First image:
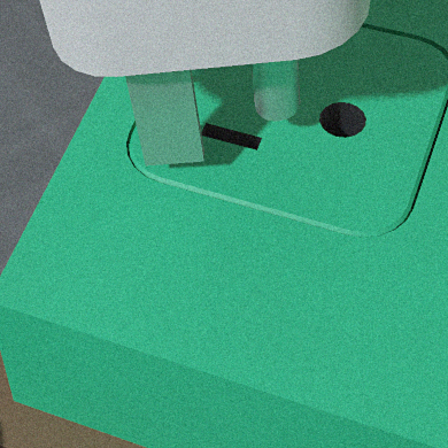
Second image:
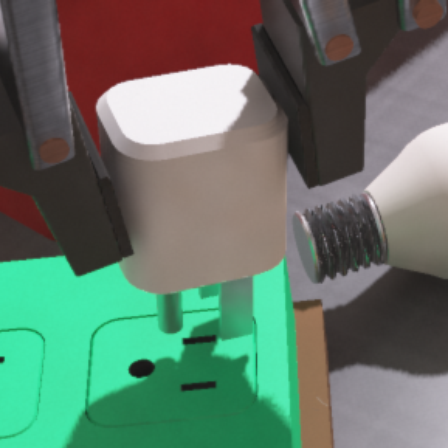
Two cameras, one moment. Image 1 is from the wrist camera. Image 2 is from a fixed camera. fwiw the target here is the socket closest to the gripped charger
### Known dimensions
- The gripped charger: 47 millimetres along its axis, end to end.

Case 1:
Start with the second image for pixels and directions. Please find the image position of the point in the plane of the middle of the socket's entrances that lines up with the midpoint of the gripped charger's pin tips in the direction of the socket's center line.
(203, 337)

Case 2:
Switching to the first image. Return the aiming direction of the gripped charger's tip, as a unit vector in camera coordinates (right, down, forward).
[0.22, 0.53, 0.82]

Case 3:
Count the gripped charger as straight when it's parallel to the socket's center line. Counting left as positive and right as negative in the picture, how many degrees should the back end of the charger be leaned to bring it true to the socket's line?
-8°

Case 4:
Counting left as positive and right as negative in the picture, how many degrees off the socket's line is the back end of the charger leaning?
8°

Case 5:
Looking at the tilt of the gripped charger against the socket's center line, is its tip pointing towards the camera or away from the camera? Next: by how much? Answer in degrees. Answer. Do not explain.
towards, 1°

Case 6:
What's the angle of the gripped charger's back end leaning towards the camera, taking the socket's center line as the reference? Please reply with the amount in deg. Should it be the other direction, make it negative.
-1

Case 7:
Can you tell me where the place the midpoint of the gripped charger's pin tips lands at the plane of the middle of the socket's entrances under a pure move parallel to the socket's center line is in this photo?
(221, 137)

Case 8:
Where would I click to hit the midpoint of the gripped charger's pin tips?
(223, 112)

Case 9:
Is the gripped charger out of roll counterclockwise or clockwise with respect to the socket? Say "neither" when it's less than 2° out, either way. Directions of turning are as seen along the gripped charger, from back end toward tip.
counterclockwise

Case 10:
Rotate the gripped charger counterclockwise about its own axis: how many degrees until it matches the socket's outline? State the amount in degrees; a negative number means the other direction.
-19

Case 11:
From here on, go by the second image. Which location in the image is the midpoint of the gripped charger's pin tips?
(200, 320)

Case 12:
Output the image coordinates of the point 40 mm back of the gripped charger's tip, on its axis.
(193, 141)

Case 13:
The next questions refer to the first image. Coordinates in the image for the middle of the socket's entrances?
(292, 106)

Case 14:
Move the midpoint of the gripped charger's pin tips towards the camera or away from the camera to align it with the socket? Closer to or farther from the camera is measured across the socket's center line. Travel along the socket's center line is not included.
away

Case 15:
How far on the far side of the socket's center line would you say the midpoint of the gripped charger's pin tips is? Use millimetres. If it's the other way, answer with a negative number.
-5.2

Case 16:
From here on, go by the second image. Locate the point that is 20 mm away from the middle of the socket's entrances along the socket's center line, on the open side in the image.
(152, 284)

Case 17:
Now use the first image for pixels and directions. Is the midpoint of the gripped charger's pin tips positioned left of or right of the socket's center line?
left

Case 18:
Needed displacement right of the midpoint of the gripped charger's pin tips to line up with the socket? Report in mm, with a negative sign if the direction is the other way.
7.5

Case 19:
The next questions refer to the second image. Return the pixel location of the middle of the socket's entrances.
(172, 365)

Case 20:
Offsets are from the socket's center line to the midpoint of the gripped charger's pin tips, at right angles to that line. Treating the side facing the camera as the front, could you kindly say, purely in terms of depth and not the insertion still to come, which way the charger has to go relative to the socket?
Toward the front
